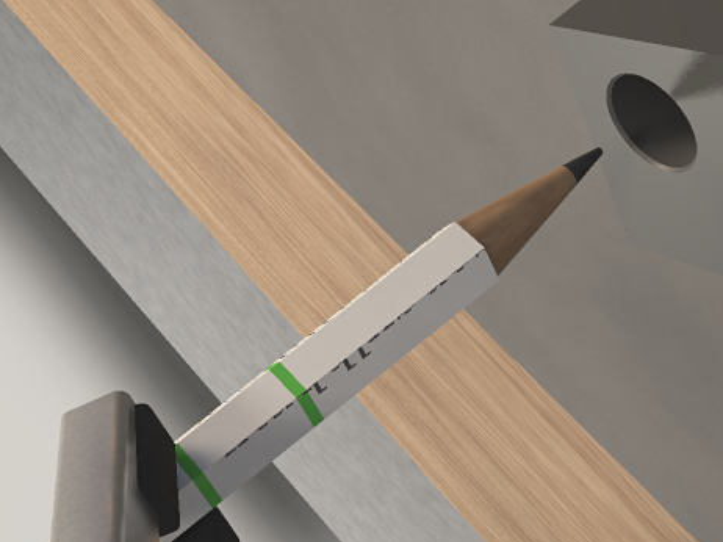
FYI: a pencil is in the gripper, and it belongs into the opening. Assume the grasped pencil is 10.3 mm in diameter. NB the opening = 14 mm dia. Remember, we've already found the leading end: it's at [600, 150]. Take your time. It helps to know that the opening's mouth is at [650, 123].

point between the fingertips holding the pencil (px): [152, 490]
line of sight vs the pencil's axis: 65.0°

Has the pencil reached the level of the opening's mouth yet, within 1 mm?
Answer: no
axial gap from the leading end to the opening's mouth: 8 mm
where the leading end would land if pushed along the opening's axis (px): [646, 113]

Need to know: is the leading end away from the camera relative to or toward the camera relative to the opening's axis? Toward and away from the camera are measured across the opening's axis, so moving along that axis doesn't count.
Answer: toward

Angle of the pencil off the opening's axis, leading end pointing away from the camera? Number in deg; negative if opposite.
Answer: -1.7

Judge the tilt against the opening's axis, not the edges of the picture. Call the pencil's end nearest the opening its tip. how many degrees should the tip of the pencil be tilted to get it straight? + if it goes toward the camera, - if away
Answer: -1.7°
